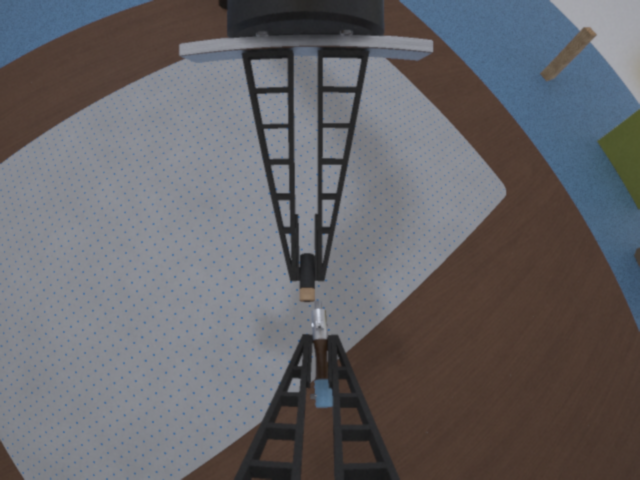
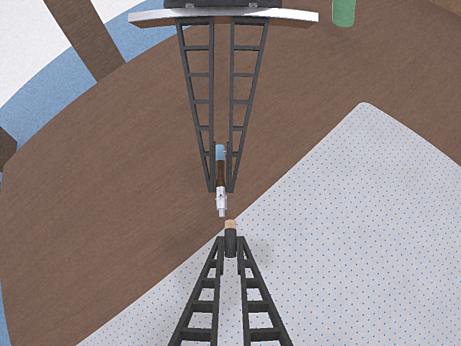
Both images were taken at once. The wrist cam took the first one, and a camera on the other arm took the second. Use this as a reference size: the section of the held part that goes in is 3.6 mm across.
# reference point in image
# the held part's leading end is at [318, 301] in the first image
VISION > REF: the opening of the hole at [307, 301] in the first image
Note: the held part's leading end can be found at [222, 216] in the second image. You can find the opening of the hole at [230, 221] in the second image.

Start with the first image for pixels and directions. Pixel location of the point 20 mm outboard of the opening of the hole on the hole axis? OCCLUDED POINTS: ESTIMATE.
[307, 341]
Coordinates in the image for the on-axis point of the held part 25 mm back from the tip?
[321, 352]
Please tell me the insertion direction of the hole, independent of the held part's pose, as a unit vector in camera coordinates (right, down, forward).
[0.00, -0.94, 0.35]
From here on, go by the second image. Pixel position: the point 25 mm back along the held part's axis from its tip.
[220, 180]
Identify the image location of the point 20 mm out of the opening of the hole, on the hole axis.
[230, 194]
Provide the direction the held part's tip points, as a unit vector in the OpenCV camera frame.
[0.05, 0.94, -0.35]
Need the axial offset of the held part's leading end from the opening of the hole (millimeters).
1
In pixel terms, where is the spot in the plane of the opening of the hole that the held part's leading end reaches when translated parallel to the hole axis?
[222, 218]
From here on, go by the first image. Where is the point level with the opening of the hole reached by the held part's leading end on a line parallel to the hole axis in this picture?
[318, 299]
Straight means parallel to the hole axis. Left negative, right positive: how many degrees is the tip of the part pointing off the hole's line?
-2.8°
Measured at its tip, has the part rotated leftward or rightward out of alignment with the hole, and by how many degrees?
Leftward, 2.8°
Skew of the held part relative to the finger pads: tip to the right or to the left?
Left
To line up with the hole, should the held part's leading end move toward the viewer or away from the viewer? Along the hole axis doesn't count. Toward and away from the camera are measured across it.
Away
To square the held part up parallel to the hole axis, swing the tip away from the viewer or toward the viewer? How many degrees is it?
11.9° toward
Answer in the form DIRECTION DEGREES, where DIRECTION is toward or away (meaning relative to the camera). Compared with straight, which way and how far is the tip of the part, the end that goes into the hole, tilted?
away 11.9
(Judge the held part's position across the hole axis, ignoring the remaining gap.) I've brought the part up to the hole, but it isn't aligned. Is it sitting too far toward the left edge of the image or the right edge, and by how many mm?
The right edge, 5 mm
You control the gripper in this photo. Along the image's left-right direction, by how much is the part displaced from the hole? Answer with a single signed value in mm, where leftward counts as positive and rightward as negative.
-5 mm
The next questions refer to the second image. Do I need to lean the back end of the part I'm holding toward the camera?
No.
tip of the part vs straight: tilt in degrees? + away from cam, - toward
+11.8°
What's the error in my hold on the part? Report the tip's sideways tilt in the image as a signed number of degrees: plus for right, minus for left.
3.3°
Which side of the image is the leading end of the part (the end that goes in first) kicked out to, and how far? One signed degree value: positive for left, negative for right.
-3.3°
